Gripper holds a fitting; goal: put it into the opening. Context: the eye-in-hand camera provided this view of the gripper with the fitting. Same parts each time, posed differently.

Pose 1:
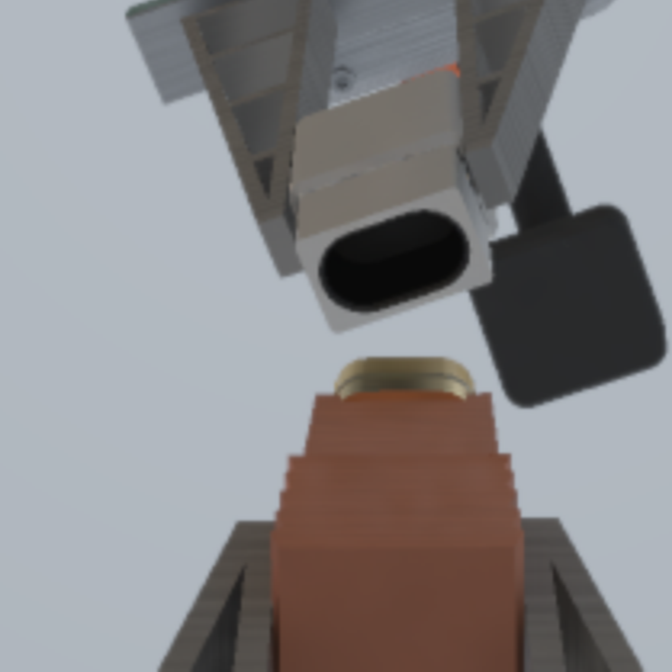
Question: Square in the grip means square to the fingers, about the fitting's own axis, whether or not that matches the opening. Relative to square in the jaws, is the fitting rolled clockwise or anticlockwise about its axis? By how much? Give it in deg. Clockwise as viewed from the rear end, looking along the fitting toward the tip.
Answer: 0 deg
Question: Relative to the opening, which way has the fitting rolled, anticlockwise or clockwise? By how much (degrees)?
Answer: 20 deg clockwise
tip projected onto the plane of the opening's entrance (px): [402, 280]
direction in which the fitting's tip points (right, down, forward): [0.01, -0.02, 1.00]
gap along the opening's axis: 27 mm

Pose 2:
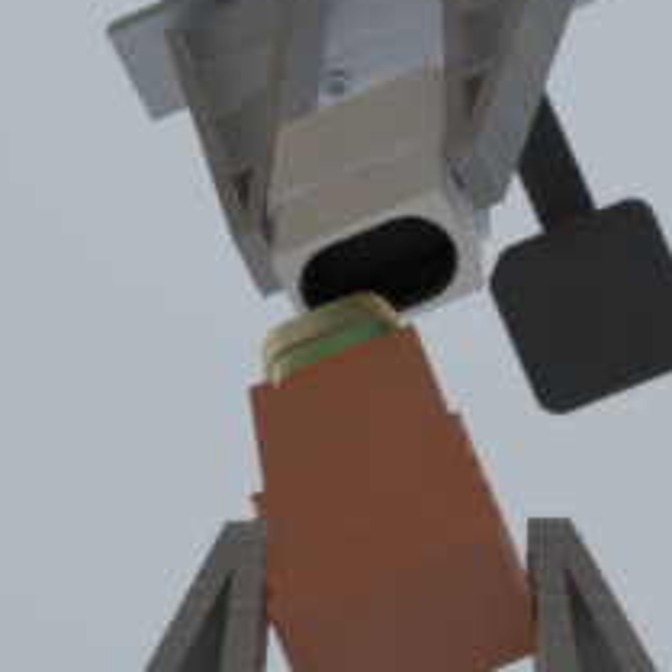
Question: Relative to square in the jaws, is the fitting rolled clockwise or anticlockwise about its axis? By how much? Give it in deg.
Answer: 19 deg anticlockwise
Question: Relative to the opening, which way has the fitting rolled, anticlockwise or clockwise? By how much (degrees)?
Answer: 5 deg clockwise
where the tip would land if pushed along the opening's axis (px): [331, 292]
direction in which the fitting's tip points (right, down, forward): [-0.13, -0.14, 0.98]
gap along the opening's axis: 11 mm

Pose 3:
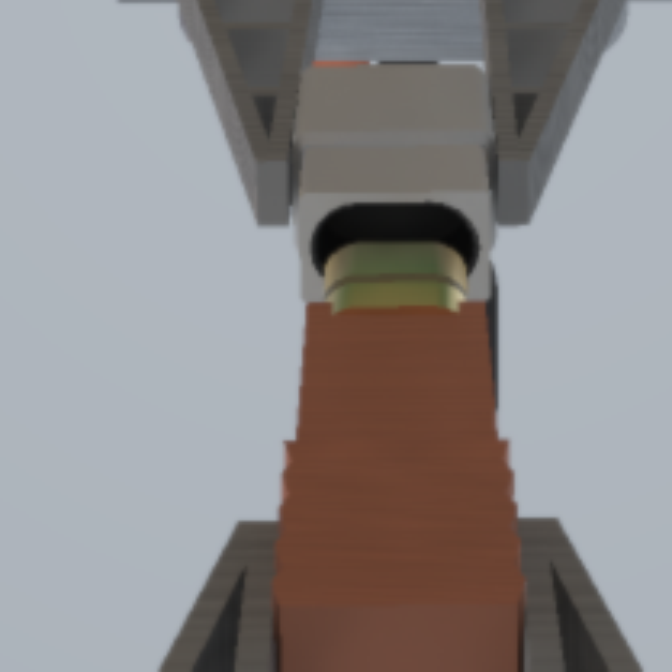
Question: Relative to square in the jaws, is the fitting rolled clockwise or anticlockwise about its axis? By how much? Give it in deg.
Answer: 0 deg
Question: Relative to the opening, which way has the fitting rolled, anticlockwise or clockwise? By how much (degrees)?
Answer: 0 deg
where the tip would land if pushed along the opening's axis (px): [395, 248]
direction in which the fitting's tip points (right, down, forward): [0.00, -0.28, 0.96]
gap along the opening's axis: 6 mm

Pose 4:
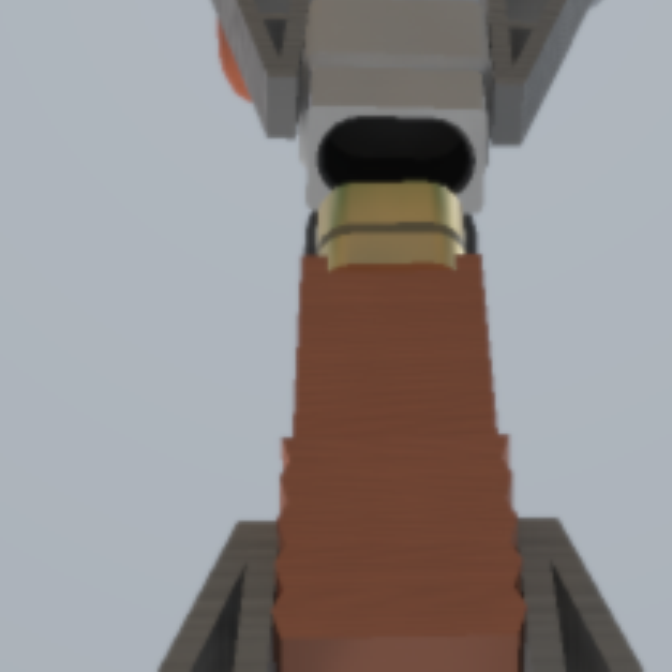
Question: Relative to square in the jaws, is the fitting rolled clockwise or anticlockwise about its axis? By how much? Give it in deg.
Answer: 0 deg
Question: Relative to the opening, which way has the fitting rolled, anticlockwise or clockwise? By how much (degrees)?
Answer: 2 deg anticlockwise
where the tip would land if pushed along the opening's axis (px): [389, 125]
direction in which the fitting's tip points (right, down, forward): [-0.01, -0.43, 0.90]
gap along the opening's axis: 25 mm

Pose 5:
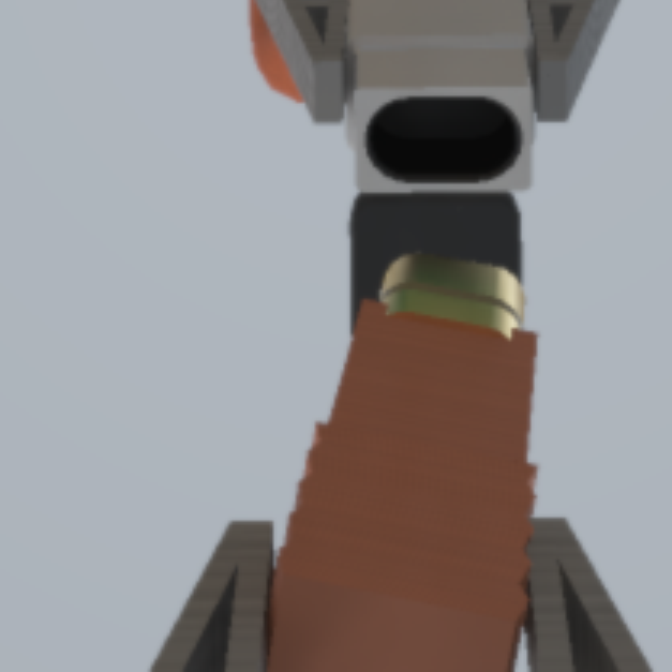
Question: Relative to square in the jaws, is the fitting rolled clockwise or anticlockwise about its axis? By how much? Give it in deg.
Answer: 9 deg clockwise
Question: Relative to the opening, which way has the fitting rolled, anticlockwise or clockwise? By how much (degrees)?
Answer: 9 deg clockwise
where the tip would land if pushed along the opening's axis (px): [447, 191]
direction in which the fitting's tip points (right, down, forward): [0.11, -0.24, 0.96]
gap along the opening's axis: 27 mm

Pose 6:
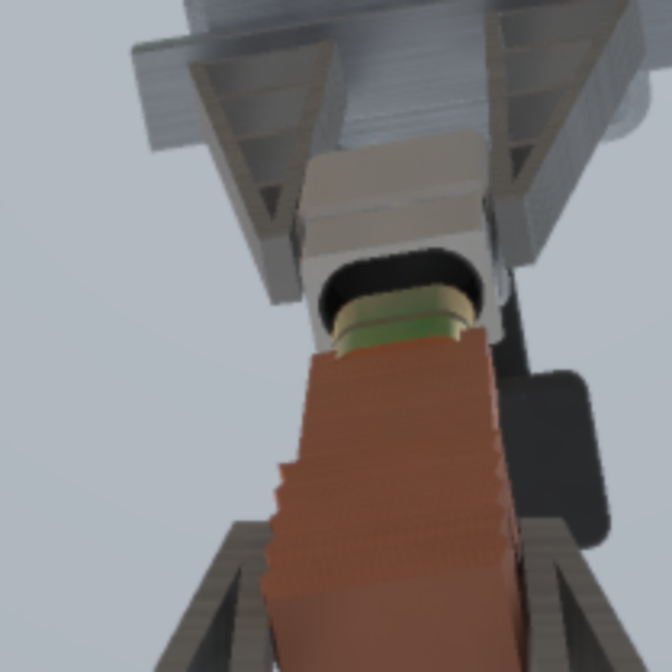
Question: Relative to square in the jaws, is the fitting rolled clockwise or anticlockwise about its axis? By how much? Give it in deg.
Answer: 10 deg anticlockwise
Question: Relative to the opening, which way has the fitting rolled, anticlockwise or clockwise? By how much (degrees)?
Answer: 0 deg
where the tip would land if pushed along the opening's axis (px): [405, 295]
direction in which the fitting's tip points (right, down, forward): [0.01, -0.17, 0.99]
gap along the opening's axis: 8 mm
